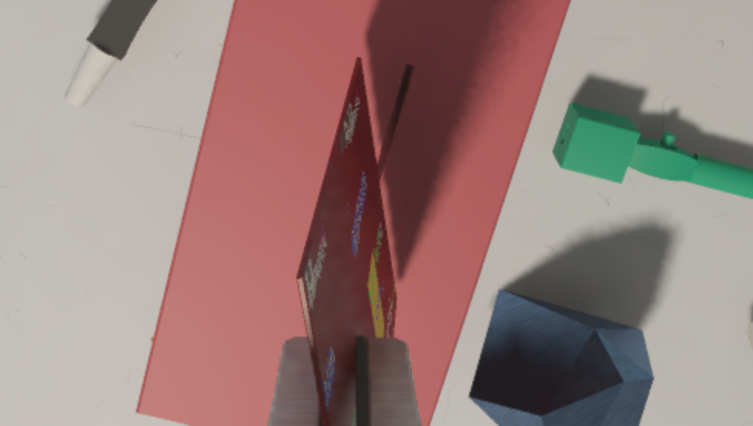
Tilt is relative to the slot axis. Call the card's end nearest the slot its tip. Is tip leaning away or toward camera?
toward
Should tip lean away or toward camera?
away
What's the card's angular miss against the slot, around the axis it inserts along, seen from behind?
23.1 degrees counterclockwise
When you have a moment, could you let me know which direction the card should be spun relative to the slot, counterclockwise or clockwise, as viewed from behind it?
Clockwise
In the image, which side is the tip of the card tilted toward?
Right
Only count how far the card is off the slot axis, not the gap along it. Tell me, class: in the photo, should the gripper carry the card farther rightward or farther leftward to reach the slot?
It should carry it farther leftward.
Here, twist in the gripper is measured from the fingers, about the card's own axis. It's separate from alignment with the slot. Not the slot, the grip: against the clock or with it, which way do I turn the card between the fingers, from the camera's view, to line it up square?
with
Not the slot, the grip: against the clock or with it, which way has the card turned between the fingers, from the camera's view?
against
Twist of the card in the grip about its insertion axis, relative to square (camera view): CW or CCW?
CCW
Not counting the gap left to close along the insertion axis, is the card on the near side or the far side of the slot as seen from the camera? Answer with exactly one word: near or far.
near
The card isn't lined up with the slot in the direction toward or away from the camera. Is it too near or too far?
Too near
